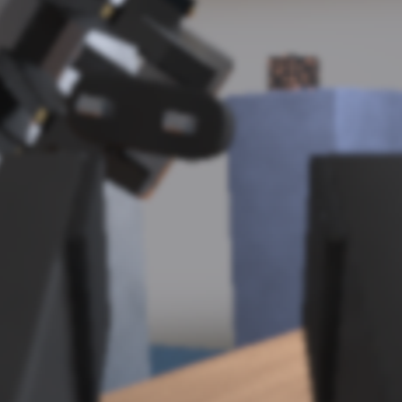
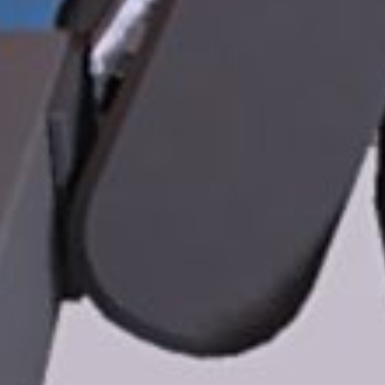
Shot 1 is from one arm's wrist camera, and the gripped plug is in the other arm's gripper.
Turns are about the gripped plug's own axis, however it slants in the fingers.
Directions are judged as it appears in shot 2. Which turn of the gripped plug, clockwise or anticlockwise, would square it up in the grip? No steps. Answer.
anticlockwise
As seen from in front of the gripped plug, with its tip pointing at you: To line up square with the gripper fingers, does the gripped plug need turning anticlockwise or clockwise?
clockwise
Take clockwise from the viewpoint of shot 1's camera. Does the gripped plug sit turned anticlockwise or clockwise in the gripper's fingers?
anticlockwise
